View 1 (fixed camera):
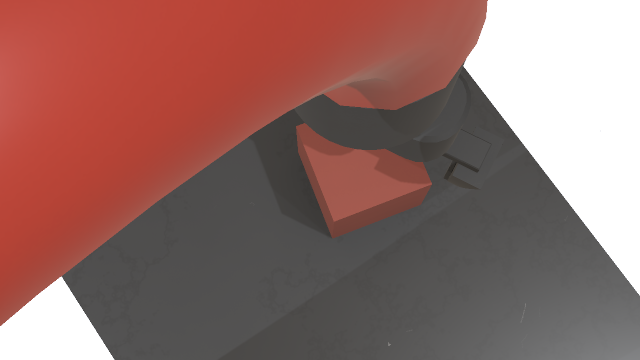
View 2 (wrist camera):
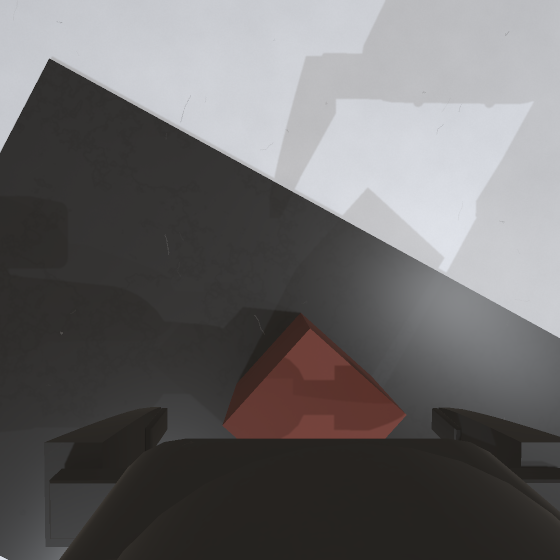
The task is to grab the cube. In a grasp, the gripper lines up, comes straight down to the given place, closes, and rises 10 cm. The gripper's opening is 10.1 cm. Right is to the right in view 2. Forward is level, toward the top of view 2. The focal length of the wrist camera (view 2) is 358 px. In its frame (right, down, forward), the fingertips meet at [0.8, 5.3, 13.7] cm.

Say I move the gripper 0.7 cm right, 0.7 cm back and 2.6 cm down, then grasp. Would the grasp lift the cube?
Yes.

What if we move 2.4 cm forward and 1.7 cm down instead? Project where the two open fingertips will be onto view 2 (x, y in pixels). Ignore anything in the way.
[179, 347] and [414, 348]

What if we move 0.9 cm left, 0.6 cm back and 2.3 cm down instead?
[163, 410] and [388, 410]
